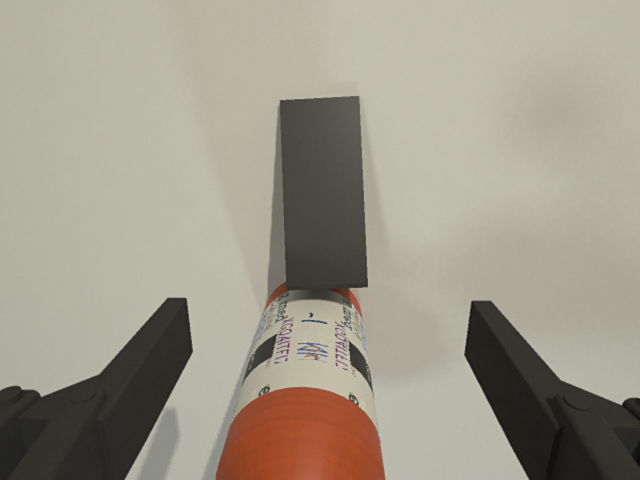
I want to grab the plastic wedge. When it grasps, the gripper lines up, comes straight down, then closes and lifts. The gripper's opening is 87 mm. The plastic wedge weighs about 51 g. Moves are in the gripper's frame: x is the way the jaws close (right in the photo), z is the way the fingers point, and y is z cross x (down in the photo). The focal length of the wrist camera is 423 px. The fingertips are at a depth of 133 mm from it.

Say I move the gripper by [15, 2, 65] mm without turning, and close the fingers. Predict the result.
It's held firmly, and lifts cleanly.

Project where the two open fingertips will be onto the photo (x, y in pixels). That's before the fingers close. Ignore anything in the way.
[267, 257] and [457, 258]

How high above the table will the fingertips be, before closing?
24 mm
